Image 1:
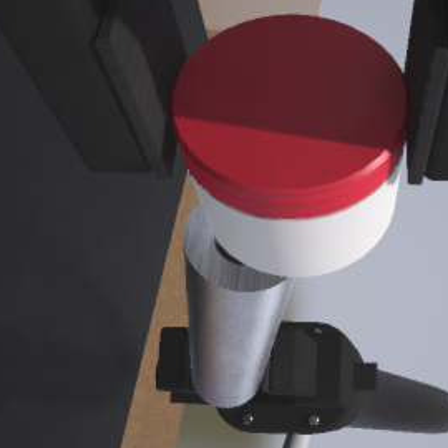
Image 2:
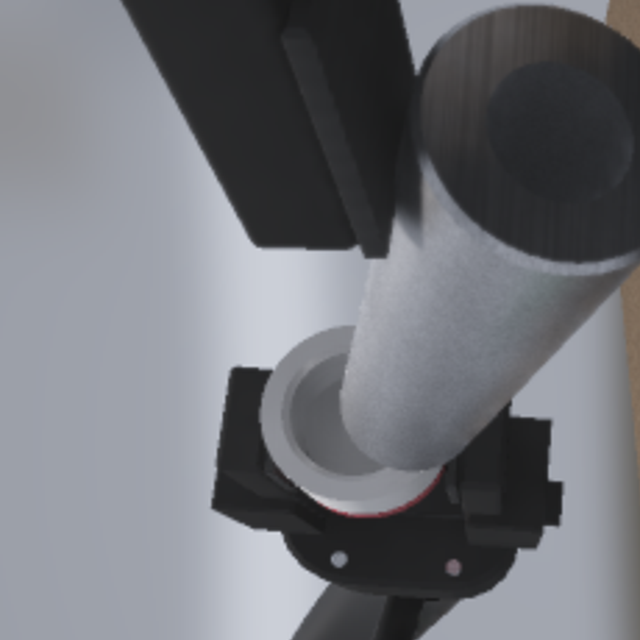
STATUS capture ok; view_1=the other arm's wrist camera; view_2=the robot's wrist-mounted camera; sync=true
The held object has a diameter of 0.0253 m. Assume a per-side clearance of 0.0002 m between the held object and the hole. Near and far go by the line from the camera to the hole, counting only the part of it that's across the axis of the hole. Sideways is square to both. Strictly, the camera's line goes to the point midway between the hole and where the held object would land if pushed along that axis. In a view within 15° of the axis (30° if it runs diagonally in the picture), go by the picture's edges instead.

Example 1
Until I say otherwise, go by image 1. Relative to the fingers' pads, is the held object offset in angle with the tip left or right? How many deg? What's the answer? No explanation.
19 deg right
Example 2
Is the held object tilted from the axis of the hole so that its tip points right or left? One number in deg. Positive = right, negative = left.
12
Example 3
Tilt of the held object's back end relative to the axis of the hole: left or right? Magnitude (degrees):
12 deg left
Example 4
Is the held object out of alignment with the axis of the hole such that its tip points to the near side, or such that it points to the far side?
Near side
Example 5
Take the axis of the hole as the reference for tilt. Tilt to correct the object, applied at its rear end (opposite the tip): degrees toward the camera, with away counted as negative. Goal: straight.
3°
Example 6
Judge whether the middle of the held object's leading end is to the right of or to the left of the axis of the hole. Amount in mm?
12.4 mm left
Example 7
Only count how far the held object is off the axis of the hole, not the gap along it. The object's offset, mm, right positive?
-12.4 mm
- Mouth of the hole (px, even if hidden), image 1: (299, 192)
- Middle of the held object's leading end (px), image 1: (244, 238)
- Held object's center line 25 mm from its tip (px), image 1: (238, 288)
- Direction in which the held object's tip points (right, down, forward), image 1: [0.23, -0.41, -0.88]
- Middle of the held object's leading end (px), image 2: (411, 403)
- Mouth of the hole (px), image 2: (355, 411)
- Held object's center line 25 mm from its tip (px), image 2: (431, 367)
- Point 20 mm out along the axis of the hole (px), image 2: (338, 383)
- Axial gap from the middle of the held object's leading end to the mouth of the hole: 15.2 mm
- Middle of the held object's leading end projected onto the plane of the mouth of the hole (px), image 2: (417, 422)
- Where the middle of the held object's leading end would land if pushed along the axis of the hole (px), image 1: (233, 196)
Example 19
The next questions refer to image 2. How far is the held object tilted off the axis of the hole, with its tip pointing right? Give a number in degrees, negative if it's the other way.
-10
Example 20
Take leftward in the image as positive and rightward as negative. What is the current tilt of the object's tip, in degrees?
10°
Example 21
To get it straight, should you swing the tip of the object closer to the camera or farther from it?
closer
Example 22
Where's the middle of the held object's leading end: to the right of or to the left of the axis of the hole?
Right
